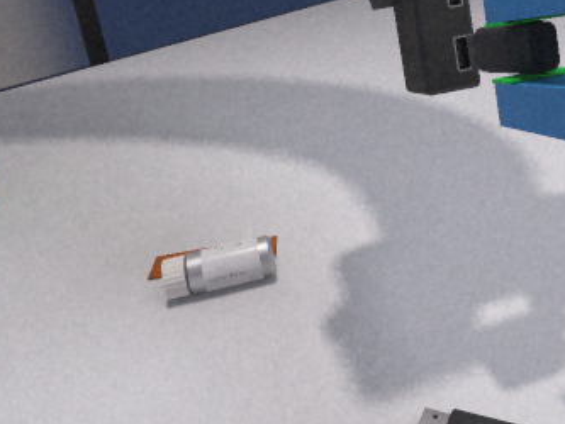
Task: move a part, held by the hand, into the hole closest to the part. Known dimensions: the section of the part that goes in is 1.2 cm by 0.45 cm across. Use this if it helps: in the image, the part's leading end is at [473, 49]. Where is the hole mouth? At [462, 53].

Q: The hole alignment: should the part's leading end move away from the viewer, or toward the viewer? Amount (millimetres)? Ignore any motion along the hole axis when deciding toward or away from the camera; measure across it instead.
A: Toward, 0.8 mm
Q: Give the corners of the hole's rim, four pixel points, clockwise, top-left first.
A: [455, 38], [466, 36], [470, 67], [459, 70]
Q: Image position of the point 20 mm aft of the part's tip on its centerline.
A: [498, 48]
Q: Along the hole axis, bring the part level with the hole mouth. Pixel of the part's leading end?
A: [464, 50]
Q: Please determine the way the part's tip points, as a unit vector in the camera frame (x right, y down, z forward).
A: [-0.27, -0.05, 0.96]
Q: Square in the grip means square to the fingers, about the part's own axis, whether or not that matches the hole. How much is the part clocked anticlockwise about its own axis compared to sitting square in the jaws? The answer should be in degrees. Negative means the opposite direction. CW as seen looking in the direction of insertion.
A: 0
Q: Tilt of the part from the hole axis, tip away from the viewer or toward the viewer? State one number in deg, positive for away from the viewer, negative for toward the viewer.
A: 0
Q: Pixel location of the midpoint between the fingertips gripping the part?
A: [521, 47]
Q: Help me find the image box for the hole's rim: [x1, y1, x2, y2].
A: [455, 36, 470, 70]
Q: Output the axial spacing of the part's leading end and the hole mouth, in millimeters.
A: 8.3 mm
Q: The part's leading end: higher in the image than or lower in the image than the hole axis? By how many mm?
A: Higher, 1.2 mm
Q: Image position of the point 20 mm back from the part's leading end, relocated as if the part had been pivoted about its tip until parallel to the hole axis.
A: [498, 48]
